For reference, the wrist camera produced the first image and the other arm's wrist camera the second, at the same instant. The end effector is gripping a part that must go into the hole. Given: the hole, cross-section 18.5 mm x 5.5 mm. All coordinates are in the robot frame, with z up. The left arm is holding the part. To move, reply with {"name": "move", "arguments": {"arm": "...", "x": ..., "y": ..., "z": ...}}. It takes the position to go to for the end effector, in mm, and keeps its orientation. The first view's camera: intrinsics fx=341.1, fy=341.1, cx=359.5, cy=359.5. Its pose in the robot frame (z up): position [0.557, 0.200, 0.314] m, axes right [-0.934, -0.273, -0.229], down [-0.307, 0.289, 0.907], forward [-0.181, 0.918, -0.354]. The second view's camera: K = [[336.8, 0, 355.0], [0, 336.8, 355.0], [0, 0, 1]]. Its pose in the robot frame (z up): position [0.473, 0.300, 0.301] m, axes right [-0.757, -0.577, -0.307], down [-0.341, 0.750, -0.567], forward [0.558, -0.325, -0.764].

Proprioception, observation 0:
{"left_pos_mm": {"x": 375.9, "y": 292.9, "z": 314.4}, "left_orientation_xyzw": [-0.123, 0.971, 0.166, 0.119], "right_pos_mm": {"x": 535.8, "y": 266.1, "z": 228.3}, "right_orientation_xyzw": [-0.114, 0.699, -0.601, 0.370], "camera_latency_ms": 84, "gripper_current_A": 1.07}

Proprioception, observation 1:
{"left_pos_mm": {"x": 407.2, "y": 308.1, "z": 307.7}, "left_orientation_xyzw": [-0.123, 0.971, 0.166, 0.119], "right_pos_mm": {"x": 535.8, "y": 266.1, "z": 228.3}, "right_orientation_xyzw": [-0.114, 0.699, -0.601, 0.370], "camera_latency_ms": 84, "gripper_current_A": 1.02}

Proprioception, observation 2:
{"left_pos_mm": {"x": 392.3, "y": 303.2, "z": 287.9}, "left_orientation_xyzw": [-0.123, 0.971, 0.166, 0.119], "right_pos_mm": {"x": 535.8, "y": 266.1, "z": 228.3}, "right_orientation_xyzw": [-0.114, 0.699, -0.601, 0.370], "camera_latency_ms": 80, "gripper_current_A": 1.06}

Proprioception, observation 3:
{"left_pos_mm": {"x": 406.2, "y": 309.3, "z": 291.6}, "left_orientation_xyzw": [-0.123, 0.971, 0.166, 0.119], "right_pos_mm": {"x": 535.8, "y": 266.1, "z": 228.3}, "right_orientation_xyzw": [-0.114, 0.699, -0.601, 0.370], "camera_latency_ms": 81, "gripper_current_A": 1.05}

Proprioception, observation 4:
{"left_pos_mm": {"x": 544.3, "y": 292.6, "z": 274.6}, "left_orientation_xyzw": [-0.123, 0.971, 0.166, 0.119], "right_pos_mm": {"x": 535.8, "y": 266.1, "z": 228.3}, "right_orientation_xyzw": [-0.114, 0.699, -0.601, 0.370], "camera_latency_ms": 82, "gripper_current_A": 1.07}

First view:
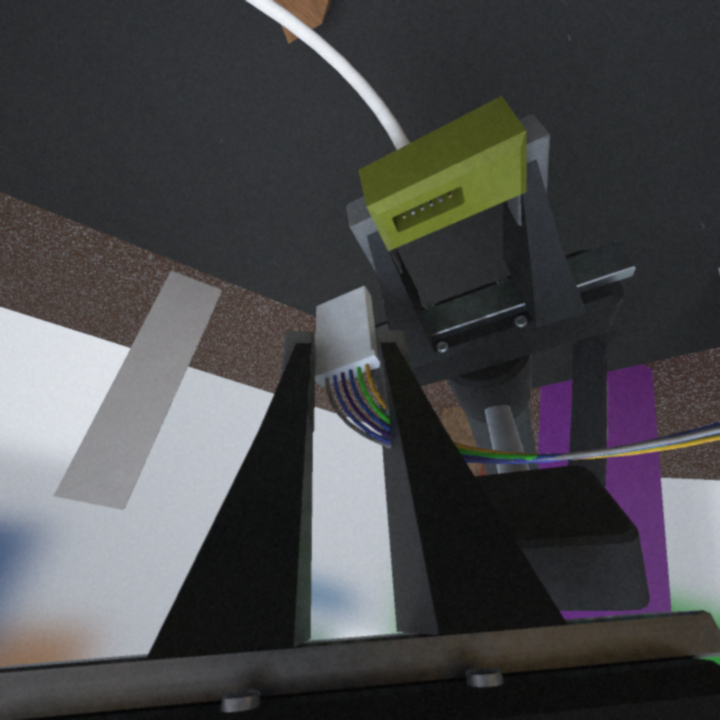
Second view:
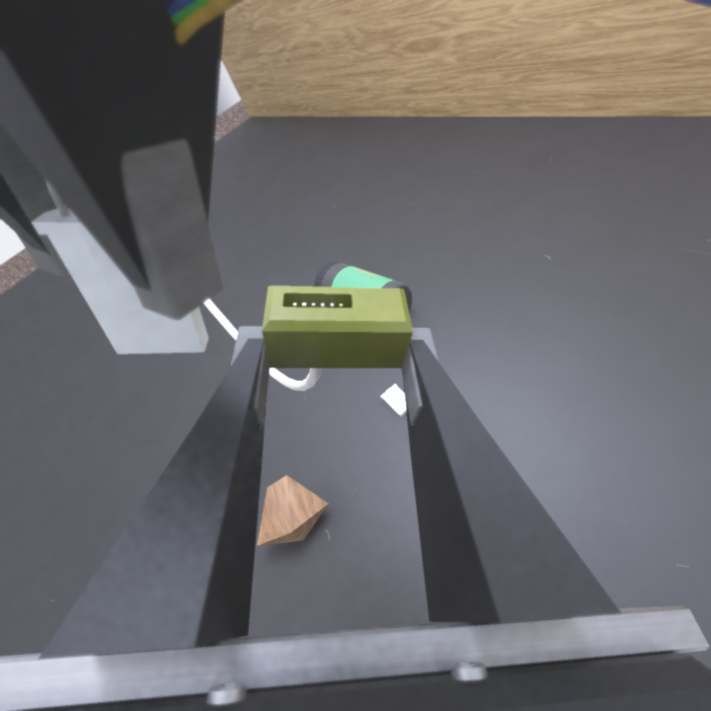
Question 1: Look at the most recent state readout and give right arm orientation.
[-0.114, 0.699, -0.601, 0.370]
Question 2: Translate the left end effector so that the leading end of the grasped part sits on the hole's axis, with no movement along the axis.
{"name": "move", "arguments": {"arm": "left", "x": 532.2, "y": 258.8, "z": 261.9}}
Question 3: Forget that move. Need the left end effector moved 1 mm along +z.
{"name": "move", "arguments": {"arm": "left", "x": 544.3, "y": 292.6, "z": 275.6}}
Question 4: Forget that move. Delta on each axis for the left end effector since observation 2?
{"x": 152.0, "y": -10.6, "z": -13.3}
